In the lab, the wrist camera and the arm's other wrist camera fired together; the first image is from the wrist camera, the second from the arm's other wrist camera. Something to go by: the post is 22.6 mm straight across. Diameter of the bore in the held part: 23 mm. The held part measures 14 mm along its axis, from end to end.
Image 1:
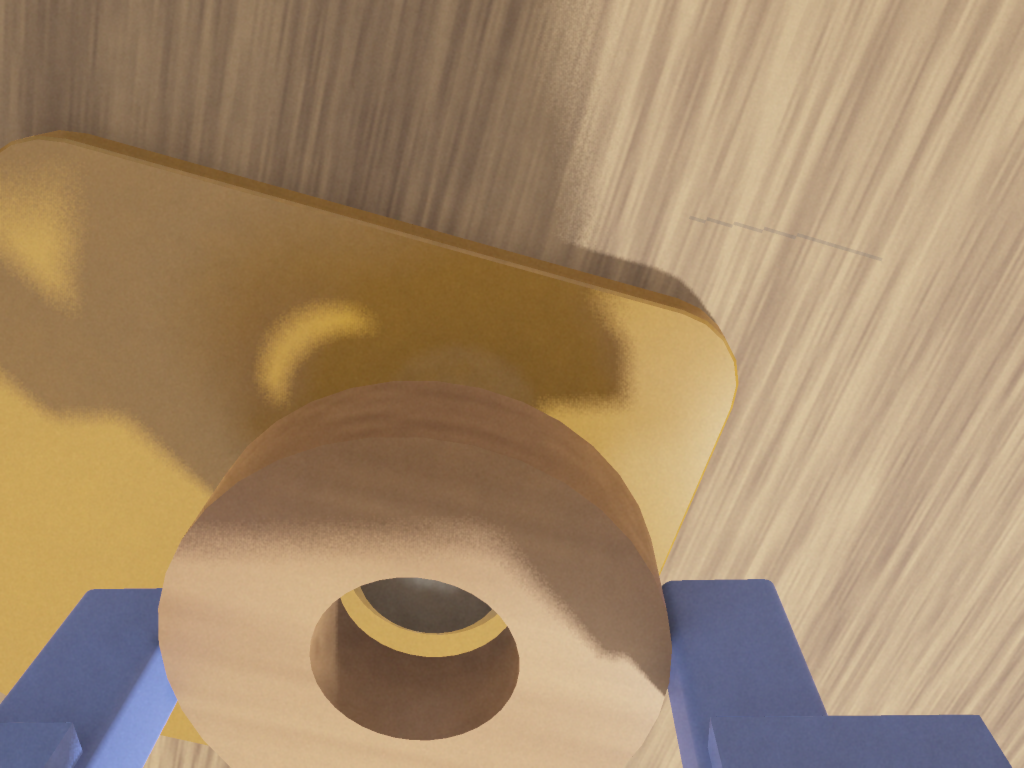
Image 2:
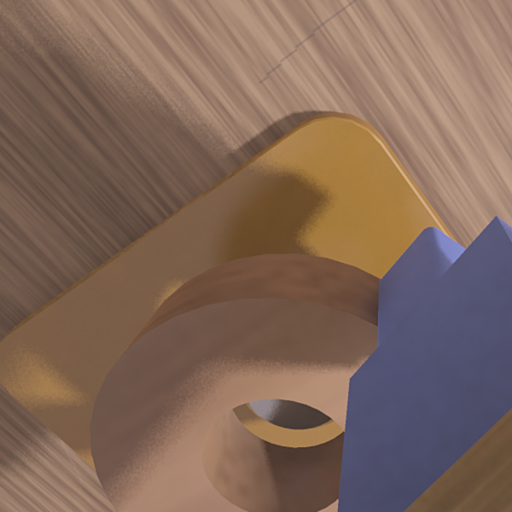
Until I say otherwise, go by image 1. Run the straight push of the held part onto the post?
Yes. It's lined up and straight, so guide it straight on.
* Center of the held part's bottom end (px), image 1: [429, 585]
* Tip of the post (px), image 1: [430, 575]
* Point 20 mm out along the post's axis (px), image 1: [408, 694]
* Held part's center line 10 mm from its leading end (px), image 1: [418, 640]
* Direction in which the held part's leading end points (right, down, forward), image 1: [0.03, -0.41, 0.91]
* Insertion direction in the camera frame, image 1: [0.03, -0.41, 0.91]
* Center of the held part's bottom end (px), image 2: [294, 396]
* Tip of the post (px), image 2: [295, 388]
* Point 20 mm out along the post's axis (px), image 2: [271, 489]
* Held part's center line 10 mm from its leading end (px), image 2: [283, 442]
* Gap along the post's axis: 2 mm
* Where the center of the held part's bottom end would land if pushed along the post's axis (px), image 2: [296, 388]
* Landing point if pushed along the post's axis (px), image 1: [430, 575]
